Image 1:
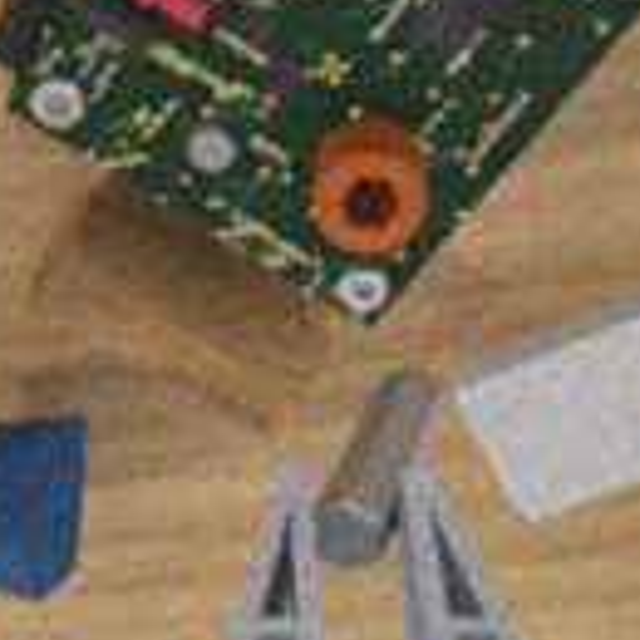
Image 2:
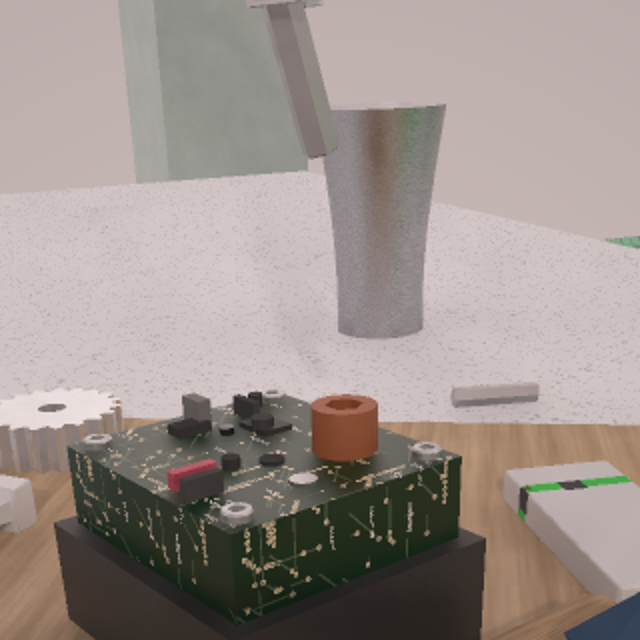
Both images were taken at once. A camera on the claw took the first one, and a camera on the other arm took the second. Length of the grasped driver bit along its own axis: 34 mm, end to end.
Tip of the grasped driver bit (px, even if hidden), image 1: (413, 395)
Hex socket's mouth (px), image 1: (370, 204)
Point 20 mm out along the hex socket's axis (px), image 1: (374, 282)
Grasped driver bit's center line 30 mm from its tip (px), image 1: (354, 520)
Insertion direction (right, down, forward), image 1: [0.04, -0.63, 0.78]
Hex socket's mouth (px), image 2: (344, 404)
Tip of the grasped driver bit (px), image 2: (321, 152)
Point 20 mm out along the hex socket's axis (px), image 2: (342, 313)
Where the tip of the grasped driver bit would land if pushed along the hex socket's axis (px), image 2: (327, 399)
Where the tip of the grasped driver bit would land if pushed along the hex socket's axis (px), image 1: (394, 172)
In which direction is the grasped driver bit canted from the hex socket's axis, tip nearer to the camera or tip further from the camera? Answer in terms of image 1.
Further
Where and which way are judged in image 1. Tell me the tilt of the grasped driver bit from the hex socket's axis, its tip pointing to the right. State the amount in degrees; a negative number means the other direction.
13
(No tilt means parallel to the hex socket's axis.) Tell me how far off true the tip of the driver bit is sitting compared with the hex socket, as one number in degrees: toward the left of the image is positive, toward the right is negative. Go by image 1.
-13°
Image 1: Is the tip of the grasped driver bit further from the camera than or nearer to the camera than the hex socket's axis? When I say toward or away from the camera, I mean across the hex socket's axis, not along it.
Nearer
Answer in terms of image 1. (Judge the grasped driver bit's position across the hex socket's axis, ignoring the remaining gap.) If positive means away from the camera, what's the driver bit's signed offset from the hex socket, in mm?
-4.3 mm
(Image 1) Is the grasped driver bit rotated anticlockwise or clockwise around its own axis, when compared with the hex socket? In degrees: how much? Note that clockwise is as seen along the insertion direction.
Clockwise, 23 degrees
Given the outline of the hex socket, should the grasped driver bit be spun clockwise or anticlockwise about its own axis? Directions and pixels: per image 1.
Anticlockwise
